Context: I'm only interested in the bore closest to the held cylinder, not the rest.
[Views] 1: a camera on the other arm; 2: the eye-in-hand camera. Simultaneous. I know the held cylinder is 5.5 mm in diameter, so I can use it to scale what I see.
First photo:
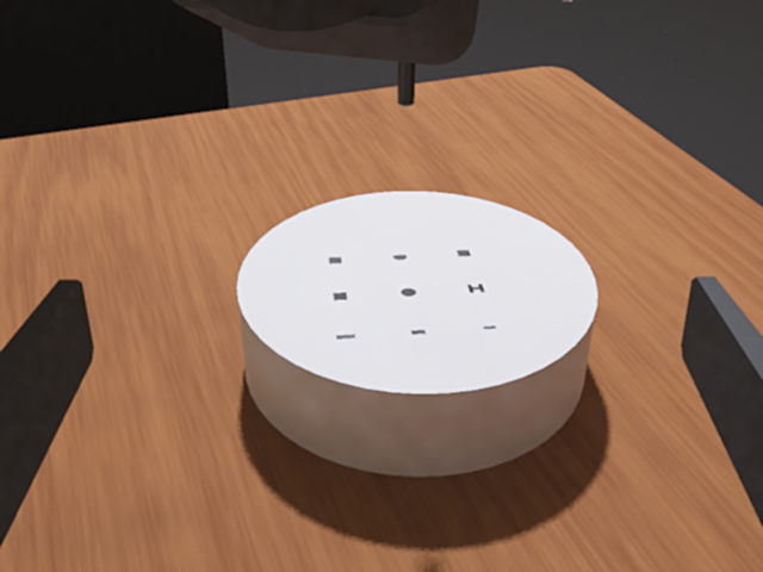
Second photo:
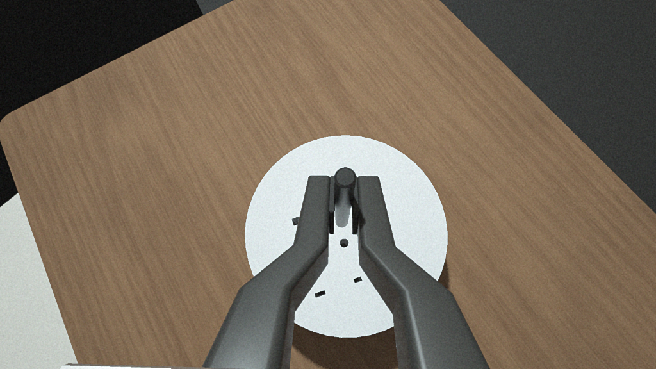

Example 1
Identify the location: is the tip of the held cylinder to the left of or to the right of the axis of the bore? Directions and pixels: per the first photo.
Left
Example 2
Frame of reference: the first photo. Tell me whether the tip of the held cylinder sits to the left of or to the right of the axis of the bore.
Left
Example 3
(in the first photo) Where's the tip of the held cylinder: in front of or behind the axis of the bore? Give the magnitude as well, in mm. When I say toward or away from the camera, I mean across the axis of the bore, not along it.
1 mm behind
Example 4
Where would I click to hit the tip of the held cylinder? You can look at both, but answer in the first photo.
[405, 103]
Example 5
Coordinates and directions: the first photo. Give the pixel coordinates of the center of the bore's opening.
[408, 292]
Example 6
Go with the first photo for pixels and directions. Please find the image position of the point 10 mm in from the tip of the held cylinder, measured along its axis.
[406, 74]
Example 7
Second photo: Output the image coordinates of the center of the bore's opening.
[344, 243]
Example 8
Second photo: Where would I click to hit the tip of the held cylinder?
[341, 221]
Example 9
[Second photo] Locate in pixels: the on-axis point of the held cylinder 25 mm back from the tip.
[342, 208]
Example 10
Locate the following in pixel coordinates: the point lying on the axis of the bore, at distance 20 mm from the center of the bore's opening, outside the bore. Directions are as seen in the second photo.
[345, 238]
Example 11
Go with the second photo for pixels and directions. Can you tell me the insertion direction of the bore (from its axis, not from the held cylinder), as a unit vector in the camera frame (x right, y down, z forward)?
[0.03, 0.30, 0.95]
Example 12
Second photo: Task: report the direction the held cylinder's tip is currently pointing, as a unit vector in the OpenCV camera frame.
[0.03, 0.30, 0.95]
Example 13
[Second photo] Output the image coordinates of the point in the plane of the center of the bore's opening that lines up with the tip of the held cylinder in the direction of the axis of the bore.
[340, 242]
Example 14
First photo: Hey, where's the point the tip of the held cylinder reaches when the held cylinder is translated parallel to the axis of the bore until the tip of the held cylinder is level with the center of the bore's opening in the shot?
[401, 290]
